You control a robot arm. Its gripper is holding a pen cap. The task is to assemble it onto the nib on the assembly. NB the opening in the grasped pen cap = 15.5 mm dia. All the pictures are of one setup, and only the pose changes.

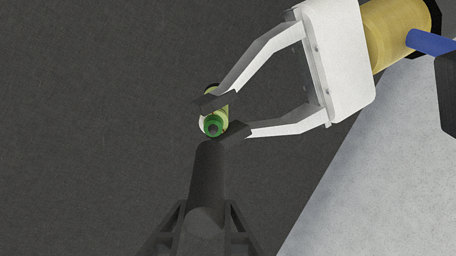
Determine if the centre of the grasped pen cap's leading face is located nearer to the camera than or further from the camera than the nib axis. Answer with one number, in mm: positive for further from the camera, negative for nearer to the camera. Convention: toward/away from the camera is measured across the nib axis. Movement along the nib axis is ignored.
0.0

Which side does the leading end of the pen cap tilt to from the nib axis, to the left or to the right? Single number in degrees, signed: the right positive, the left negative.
0

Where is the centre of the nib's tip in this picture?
(212, 132)

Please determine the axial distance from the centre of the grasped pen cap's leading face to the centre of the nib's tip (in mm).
24.5 mm

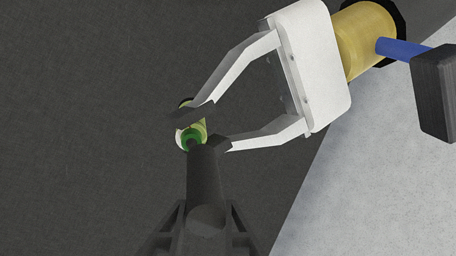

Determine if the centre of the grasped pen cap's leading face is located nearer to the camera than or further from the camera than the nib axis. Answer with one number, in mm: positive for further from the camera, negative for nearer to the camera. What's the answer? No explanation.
2.4

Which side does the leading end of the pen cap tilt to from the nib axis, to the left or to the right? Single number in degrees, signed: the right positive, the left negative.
0

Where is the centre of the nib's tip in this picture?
(191, 146)

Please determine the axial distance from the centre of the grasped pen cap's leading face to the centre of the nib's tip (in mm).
8.7 mm

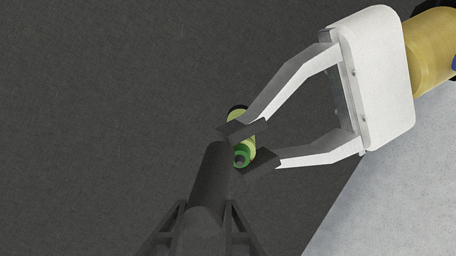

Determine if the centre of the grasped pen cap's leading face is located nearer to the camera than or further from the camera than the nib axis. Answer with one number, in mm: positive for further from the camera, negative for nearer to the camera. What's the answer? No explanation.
-8.2

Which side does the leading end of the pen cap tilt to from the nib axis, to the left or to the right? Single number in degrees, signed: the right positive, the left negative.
4

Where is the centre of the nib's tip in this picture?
(239, 164)

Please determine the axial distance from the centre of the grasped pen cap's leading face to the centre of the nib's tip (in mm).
2.5 mm

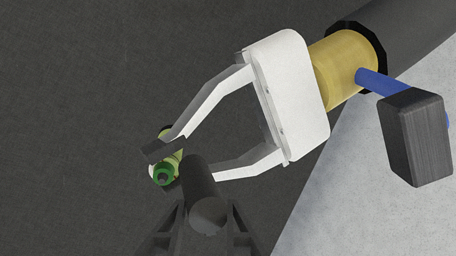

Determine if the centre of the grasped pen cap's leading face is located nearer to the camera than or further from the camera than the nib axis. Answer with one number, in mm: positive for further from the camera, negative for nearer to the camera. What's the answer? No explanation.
-16.0

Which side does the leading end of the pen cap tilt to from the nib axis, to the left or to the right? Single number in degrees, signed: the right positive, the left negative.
-7

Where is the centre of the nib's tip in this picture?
(161, 181)

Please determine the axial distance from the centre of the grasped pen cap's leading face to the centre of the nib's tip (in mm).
5.9 mm

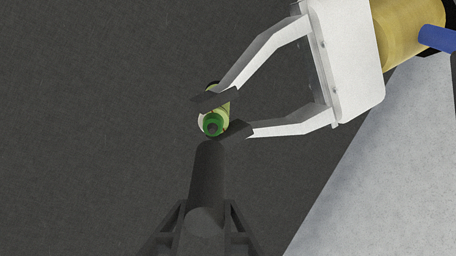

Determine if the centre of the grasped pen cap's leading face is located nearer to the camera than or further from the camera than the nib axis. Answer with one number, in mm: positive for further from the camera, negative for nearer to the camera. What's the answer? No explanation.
5.5

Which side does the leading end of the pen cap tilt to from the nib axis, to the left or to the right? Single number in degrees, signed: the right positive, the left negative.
-1

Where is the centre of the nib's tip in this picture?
(212, 131)

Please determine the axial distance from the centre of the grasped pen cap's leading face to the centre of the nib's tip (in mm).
15.6 mm

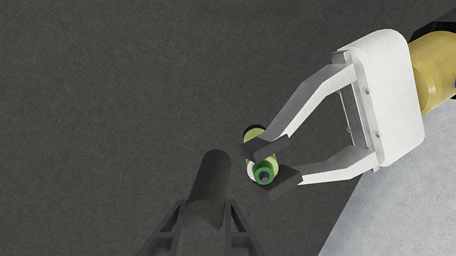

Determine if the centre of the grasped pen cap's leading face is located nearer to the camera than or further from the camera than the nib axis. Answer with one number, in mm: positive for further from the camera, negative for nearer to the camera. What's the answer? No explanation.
-15.9

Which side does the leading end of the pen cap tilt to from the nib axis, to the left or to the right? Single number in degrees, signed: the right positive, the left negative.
4

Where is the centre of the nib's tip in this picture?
(265, 180)

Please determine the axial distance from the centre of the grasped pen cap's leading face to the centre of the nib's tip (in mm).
1.6 mm

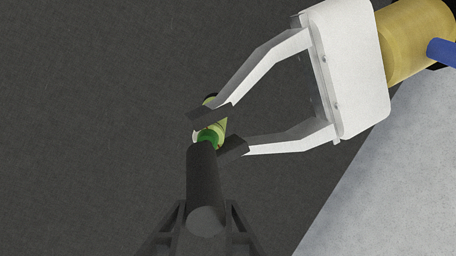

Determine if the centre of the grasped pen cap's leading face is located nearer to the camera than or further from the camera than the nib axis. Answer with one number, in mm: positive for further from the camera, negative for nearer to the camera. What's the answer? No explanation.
0.6

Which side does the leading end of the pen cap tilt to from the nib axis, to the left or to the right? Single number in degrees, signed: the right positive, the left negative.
-10

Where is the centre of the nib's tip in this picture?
(205, 149)

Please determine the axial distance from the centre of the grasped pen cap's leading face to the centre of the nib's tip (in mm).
5.3 mm
